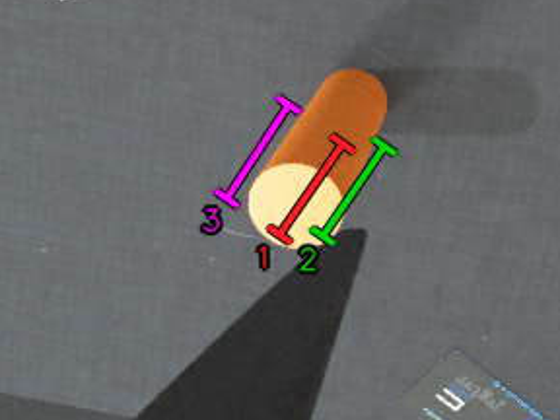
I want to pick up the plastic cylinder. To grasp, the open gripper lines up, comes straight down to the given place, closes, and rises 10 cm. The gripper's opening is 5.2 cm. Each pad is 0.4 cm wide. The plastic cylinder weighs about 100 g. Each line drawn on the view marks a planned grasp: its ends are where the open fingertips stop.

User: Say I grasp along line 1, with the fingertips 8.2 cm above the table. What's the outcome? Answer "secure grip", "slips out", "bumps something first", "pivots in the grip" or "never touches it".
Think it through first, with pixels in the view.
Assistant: Open fingertips: [279, 234] and [342, 143]
Way in: clear.
The fingers overlap it by 2.2 cm from their tips.
Width at the pads: 3.7 cm
Once gripped, the pads press on it about 5° from head-on.
Weight: about 100 g
Center of mass: [329, 145], 0.3 cm horizontally from the middle of where it's gripped
The pads can hold that.
Answer: secure grip
